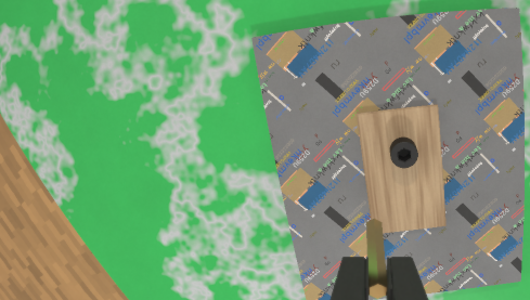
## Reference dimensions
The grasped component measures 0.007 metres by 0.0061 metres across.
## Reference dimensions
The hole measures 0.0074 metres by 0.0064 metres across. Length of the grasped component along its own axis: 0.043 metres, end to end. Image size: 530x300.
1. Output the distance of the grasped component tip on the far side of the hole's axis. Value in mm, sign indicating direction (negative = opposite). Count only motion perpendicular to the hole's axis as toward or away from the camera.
5.3

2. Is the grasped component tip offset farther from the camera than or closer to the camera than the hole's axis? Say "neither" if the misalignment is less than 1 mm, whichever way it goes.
farther

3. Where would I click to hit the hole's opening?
(404, 155)

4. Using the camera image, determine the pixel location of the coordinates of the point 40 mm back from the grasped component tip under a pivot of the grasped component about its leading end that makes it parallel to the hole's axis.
(376, 282)

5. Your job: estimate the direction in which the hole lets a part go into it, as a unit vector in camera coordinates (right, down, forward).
[0.00, -0.43, 0.90]

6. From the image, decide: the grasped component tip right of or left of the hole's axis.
left

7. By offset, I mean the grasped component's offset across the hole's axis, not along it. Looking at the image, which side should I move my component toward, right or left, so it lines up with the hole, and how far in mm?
Right, 17.9 mm

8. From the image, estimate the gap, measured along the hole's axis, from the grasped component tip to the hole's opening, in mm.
64.7 mm

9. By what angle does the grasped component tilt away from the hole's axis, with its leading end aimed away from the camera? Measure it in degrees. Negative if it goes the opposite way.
-2.1

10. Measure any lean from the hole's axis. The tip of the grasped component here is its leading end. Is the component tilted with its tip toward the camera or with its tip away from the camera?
It's tilted 2.1° with its tip toward the camera.

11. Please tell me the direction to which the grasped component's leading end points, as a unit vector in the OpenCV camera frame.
[-0.01, -0.47, 0.88]

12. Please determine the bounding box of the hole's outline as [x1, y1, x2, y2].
[398, 149, 410, 161]

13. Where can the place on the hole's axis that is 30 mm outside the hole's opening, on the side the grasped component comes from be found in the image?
(409, 176)

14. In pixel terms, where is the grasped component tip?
(374, 225)
